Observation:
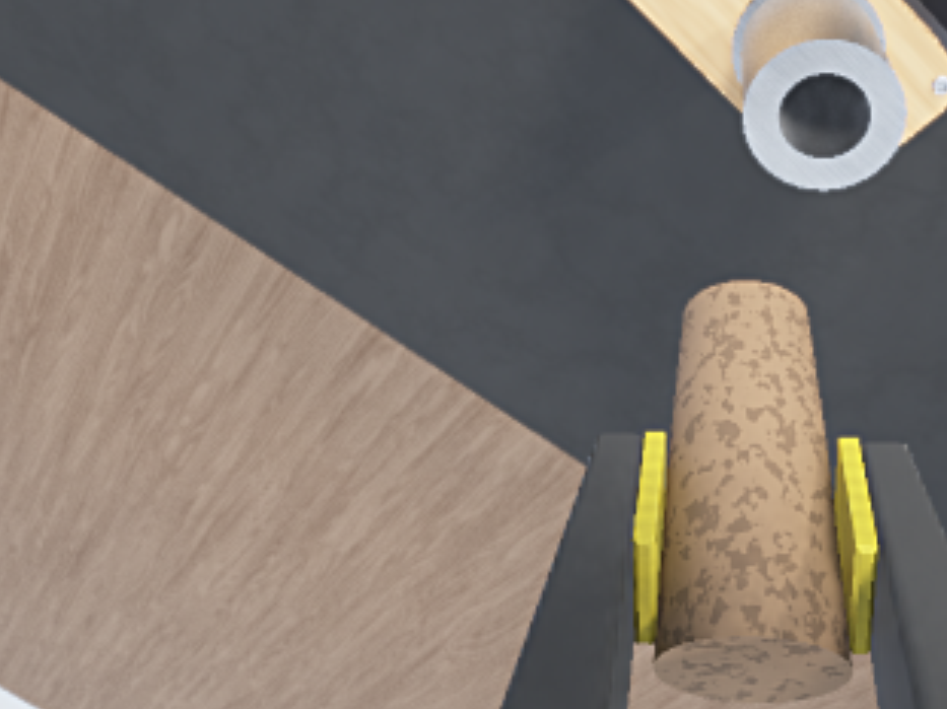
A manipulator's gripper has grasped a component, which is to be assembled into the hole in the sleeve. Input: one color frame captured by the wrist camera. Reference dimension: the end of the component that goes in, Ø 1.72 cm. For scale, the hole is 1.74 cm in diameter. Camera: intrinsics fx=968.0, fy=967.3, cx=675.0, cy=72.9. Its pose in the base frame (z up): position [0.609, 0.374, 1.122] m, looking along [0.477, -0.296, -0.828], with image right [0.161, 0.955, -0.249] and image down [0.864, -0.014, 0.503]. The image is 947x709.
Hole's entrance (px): (824, 116)
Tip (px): (745, 318)
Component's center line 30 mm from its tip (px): (750, 580)
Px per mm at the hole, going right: 5.4
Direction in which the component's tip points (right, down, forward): [0.04, -0.67, 0.75]
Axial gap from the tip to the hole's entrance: 69.8 mm
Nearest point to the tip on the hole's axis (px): (878, 337)
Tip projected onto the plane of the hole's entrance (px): (739, 104)
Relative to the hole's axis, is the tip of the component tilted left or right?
Right
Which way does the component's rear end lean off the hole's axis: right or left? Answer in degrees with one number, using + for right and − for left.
-3
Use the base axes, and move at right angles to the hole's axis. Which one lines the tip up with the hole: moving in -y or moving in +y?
+y
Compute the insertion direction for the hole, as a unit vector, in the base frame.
[0.16, -0.22, -0.96]
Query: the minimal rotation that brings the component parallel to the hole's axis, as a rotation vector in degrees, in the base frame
[-3, -21, 4]
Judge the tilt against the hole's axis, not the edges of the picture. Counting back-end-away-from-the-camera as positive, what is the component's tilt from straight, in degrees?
22 degrees
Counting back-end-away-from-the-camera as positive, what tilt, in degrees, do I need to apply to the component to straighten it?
-22 degrees
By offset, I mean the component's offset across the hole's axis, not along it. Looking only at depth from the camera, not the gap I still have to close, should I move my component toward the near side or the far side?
Toward the far side.
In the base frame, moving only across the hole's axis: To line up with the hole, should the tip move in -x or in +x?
+x
